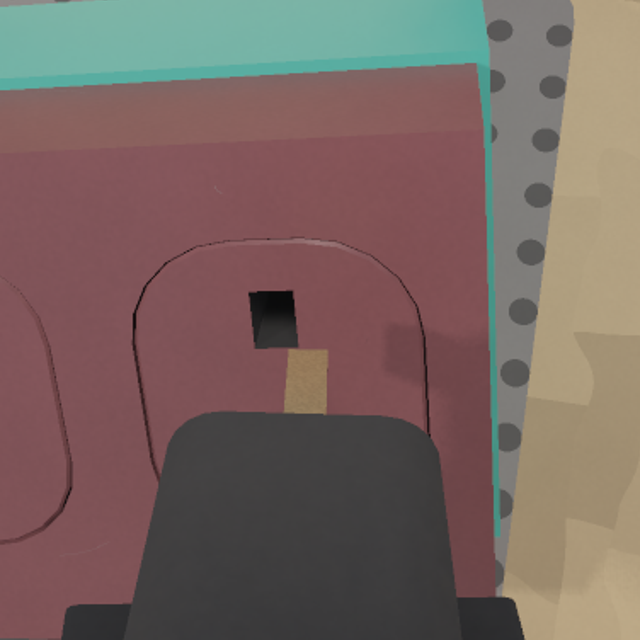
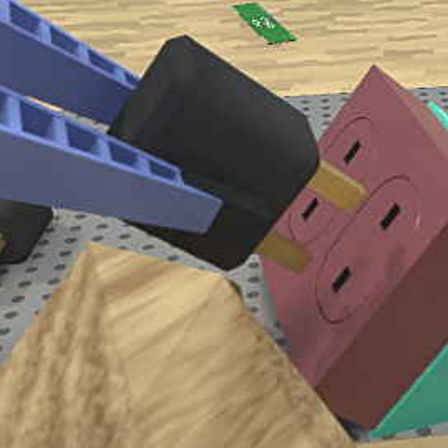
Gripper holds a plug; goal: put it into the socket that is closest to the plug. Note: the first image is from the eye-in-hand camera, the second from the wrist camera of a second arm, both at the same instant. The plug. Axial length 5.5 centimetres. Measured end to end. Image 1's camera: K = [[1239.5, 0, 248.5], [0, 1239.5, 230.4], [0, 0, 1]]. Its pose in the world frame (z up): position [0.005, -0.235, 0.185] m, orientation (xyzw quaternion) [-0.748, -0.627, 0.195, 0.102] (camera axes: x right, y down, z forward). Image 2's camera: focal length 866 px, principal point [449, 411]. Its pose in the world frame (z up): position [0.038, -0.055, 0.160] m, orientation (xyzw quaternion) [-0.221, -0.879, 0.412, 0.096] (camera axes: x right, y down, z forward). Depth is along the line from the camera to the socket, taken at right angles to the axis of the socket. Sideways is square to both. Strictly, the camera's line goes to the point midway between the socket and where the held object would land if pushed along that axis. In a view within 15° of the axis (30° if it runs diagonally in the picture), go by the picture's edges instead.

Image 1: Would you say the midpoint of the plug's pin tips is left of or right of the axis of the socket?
right
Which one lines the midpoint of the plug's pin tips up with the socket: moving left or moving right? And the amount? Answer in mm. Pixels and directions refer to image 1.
4 mm left
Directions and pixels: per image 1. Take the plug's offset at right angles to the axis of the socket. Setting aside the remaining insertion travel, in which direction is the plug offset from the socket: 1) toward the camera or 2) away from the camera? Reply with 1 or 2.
1
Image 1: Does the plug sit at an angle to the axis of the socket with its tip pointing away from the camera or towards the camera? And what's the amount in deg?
1° away
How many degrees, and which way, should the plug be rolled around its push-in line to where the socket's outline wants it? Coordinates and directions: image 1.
5° counterclockwise.
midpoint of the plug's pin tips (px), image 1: [306, 461]
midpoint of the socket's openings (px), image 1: [282, 402]
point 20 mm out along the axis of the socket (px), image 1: [261, 506]
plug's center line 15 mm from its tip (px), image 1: [302, 551]
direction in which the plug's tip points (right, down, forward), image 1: [0.07, -0.41, 0.91]
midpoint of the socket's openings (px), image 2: [365, 249]
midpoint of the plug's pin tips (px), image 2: [331, 232]
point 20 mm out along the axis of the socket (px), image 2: [304, 212]
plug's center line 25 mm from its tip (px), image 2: [249, 184]
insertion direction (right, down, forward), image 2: [0.72, 0.36, 0.60]
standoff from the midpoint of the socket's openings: 13 mm
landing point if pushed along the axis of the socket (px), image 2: [369, 255]
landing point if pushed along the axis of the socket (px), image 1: [316, 398]
